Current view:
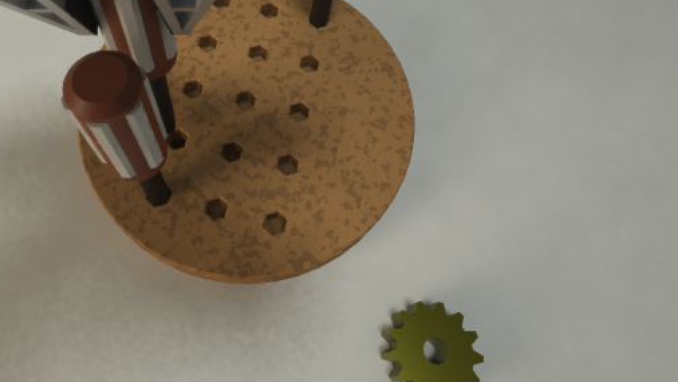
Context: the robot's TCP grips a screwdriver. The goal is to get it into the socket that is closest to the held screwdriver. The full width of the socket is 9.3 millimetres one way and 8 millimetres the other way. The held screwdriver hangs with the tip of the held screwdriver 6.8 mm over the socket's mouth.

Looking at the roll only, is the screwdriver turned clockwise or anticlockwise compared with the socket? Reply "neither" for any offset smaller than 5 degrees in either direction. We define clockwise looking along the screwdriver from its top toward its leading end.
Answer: anticlockwise
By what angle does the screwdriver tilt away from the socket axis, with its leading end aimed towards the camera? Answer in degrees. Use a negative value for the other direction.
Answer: -0.6
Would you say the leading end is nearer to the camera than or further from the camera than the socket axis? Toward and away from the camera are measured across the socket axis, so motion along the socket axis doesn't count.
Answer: further
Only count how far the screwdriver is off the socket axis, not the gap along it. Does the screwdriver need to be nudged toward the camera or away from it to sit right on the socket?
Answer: Toward it
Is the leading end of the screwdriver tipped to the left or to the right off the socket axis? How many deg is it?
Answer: left, 1.4 degrees
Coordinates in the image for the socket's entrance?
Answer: (176, 138)
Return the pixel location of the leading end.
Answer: (166, 126)
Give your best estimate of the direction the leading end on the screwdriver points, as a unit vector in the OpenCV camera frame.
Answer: [-0.02, 0.47, 0.88]
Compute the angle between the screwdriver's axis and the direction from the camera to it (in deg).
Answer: 24.2 degrees
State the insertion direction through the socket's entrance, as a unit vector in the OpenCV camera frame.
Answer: [0.00, 0.47, 0.88]
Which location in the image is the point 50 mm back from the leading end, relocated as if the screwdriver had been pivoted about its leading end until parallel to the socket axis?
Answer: (146, 65)
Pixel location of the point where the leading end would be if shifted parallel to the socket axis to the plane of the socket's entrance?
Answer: (168, 132)
